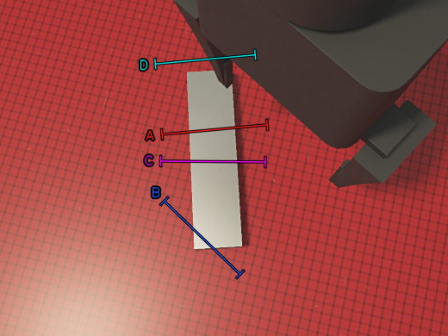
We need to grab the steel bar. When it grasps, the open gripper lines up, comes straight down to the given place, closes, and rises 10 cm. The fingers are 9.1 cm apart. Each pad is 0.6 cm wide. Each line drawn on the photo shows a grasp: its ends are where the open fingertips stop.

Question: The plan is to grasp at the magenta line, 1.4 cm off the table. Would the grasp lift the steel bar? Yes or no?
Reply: Yes
